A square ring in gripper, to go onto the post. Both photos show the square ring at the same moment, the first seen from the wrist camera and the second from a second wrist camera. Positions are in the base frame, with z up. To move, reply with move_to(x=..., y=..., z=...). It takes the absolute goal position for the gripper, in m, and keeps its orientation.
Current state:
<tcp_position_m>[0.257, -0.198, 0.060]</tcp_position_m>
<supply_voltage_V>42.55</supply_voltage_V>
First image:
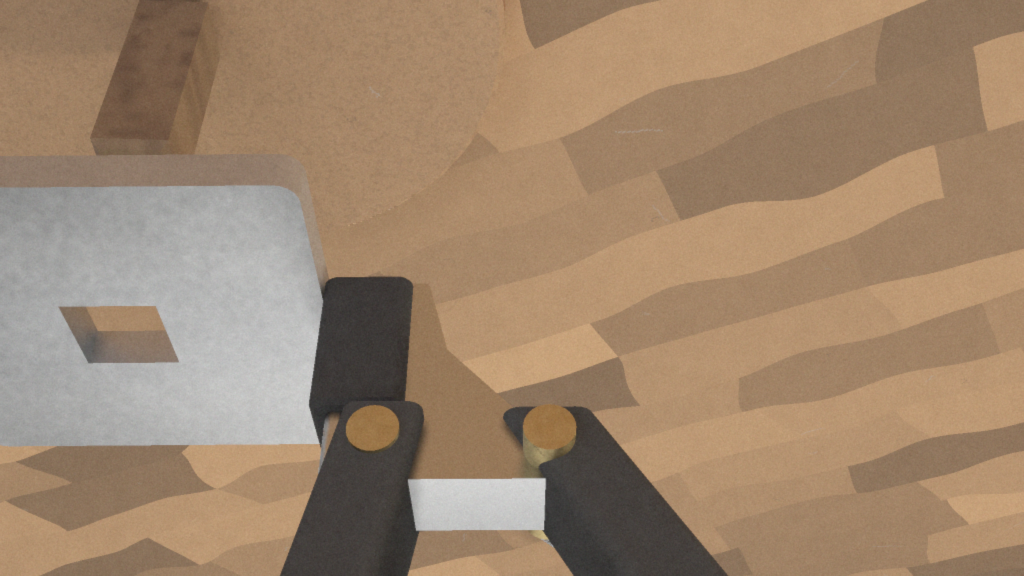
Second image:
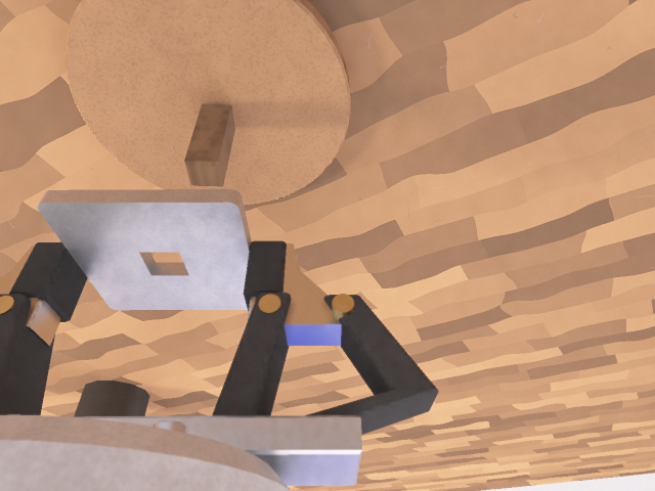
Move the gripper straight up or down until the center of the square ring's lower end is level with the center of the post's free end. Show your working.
Now at [0.257, -0.198, 0.060]
Move by [0.000, 0.000, -0.023]
x: 0.257 + 0.000 = 0.257
y: -0.198 + 0.000 = -0.198
z: 0.060 - 0.023 = 0.037
Answer: move_to(x=0.257, y=-0.198, z=0.037)
